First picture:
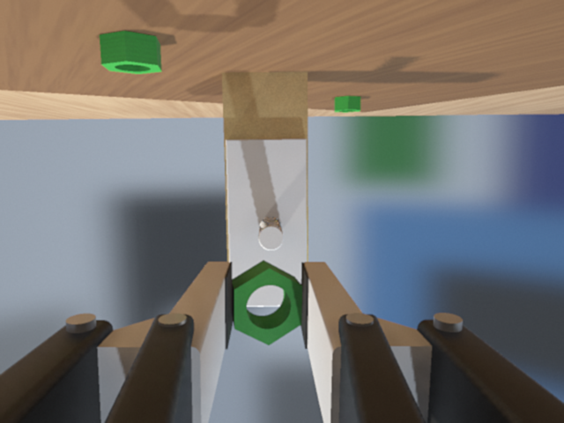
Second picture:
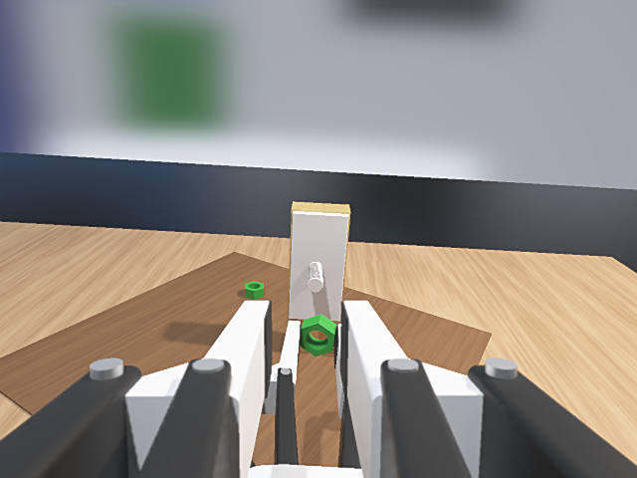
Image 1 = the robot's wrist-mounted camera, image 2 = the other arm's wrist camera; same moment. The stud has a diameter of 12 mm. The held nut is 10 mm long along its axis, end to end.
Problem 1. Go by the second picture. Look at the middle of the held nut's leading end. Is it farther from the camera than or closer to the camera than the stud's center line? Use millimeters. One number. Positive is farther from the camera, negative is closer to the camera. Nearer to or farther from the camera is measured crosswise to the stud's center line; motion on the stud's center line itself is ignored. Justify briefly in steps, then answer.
Leading end at (319, 330), stud at (315, 285)
Gap along the axis ≈ 64.6 mm
Pushed straight on, it lands at (319, 280)
Its miss has a component of 5.1 px closer to the camera
Scale that way ≈ 1.26 px/mm
Offset = 5.1 / 1.26 = 4.0 mm
=> -4.0
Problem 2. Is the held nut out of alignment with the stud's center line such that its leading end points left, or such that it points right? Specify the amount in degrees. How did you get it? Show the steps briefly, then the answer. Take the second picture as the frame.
Leading end at (319, 330)
10 mm back along its center line: (316, 340)
If it were straight, that would be at (319, 340)
The difference has a component of 3.0 px left
At about 1.8 px/mm, that's 3.0 / 1.8 = 1.7 mm
Its rear end leans asin(1.7 / 10) = 10° that way, so its leading end points right
=> right, 10°
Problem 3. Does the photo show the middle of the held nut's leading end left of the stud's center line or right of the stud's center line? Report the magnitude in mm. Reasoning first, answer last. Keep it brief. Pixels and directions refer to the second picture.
Leading end at (319, 330), stud at (315, 285)
Gap along the axis ≈ 64.6 mm
Pushed straight on, it lands at (319, 280)
Its miss has a component of 4.5 px right
Scale that way ≈ 1.4 px/mm
Offset = 4.5 / 1.4 = 3.2 mm
=> right, 3.2 mm
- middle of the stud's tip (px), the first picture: (271, 238)
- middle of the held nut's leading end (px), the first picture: (263, 295)
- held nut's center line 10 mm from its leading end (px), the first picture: (268, 307)
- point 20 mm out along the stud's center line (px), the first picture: (271, 248)
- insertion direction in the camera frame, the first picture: [-0.03, -0.13, 0.99]
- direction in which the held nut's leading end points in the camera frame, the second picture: [0.17, -0.36, 0.92]
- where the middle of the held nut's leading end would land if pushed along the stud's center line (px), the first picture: (264, 247)
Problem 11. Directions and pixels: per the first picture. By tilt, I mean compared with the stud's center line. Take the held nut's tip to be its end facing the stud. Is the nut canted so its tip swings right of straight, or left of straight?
Left
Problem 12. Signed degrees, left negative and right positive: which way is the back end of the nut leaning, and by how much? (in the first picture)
+10°
